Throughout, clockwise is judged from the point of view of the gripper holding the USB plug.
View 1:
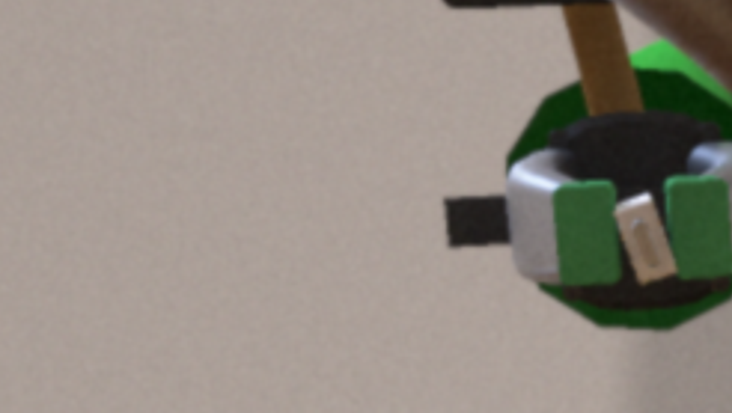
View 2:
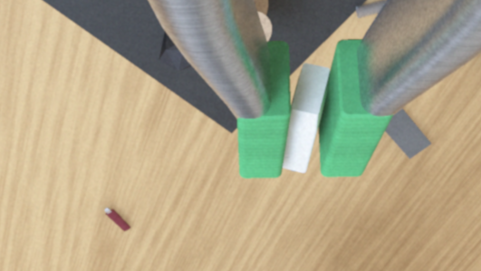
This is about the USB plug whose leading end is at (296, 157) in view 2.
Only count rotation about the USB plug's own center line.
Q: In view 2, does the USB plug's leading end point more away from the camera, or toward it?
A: Away

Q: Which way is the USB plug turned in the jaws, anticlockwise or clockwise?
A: Clockwise
